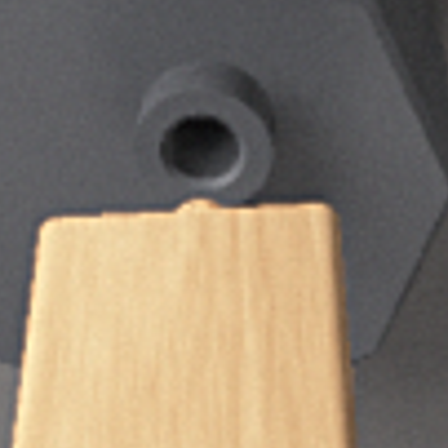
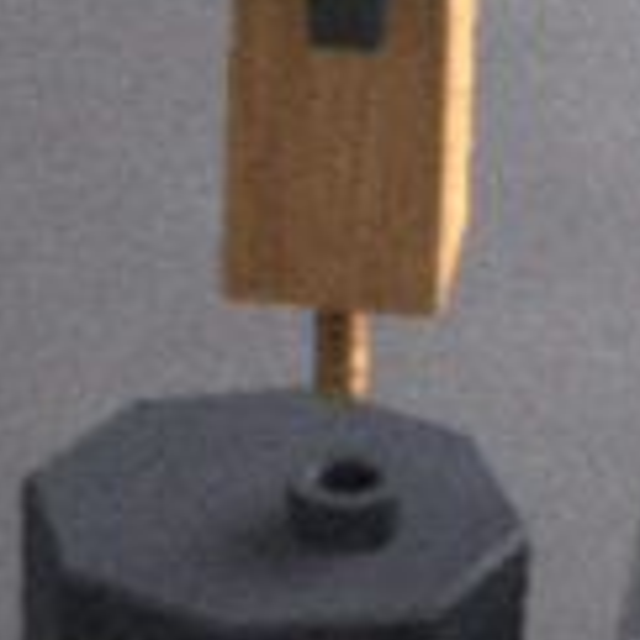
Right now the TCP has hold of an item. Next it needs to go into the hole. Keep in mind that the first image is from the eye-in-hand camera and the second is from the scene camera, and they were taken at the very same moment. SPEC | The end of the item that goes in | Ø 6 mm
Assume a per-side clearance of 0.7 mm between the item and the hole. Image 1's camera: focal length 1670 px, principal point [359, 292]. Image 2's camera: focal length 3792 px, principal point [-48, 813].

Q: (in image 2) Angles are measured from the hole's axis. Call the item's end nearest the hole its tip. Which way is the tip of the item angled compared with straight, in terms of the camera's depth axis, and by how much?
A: Away from the camera, 4°
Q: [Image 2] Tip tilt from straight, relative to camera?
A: 4° away from the camera.
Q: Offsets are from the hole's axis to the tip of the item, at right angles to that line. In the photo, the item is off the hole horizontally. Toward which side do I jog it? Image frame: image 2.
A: The right side
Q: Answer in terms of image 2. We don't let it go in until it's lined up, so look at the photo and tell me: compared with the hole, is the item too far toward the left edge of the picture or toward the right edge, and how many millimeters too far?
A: Toward the left edge, 1.6 mm
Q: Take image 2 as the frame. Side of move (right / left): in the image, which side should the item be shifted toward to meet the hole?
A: Right
